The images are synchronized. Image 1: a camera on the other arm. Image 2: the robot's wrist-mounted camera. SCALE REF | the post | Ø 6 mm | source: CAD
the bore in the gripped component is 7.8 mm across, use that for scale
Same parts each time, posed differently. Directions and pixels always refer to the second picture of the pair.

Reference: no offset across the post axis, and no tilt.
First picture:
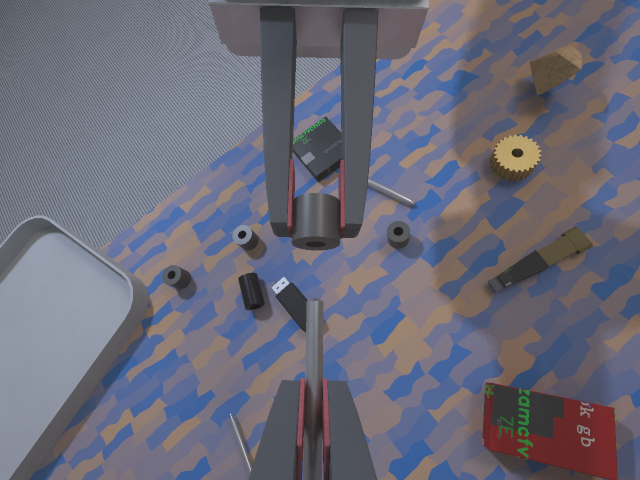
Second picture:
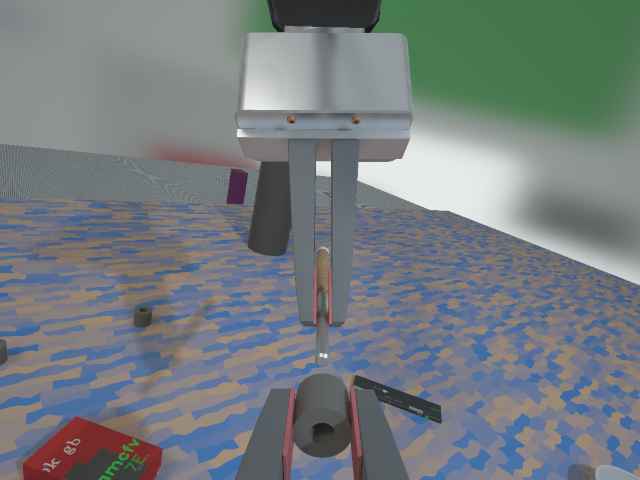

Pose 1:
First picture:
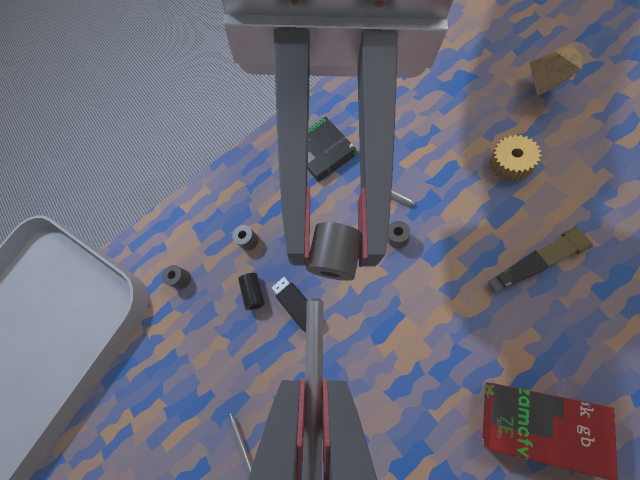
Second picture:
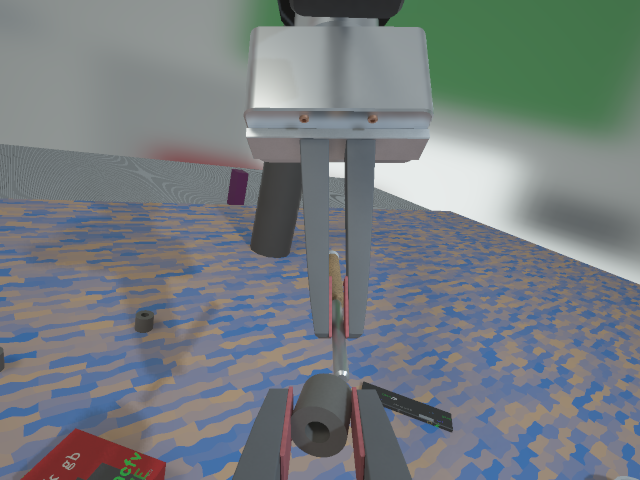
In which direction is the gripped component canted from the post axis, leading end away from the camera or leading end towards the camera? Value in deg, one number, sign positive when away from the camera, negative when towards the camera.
1

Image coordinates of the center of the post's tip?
[341, 379]

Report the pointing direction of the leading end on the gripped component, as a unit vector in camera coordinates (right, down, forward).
[0.21, -0.24, 0.95]

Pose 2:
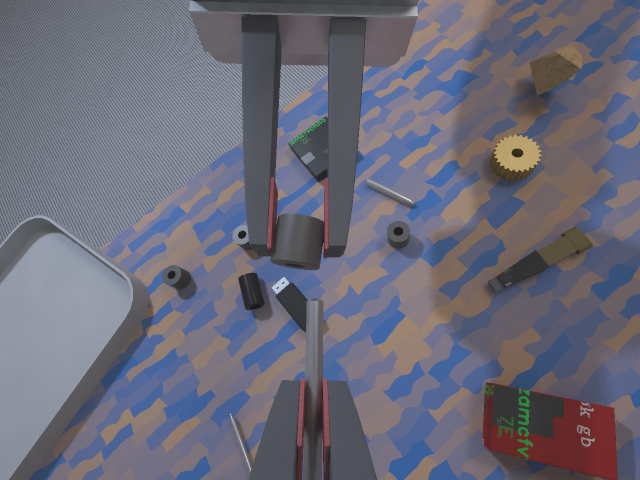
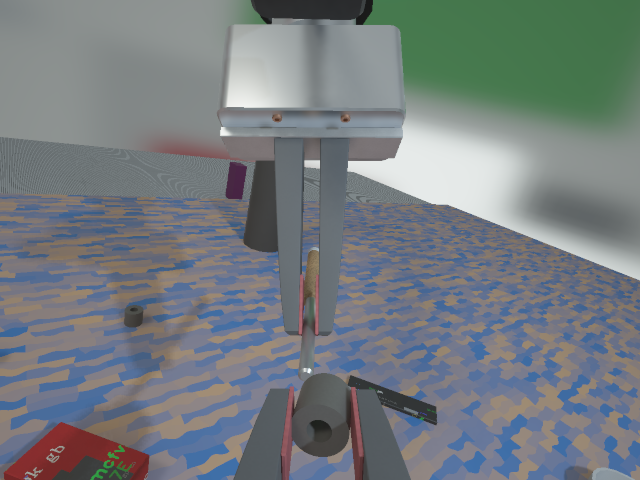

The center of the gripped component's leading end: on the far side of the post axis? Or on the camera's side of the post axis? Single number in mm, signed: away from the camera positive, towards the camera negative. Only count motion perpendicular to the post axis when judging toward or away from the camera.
-1

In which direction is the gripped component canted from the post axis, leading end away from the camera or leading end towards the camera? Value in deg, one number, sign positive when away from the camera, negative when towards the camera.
4

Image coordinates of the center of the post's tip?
[305, 376]

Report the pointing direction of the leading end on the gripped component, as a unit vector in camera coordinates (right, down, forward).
[0.14, -0.20, 0.97]
